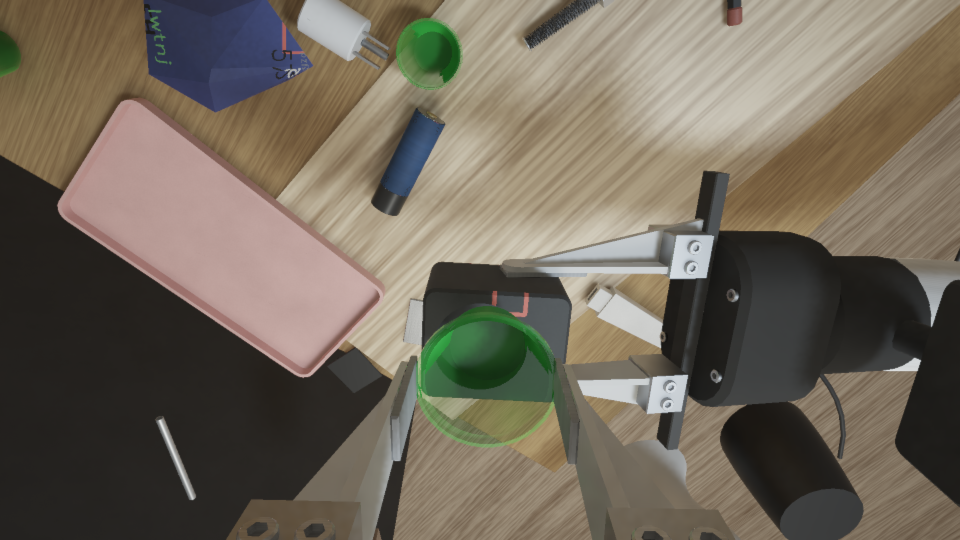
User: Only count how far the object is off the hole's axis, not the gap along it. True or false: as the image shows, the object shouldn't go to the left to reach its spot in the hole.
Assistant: False

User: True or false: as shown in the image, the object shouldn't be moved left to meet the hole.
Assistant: False

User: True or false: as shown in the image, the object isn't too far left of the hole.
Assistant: True

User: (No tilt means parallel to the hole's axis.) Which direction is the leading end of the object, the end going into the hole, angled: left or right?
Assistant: right

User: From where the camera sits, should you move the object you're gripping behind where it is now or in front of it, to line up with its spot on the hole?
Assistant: Behind

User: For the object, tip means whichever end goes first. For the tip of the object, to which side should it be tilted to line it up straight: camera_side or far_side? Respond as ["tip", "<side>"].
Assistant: ["tip", "camera_side"]

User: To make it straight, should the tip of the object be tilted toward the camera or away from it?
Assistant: The tip should be tilted 2.3° toward the camera.

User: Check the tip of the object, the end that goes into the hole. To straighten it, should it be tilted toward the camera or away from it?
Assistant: Toward the camera
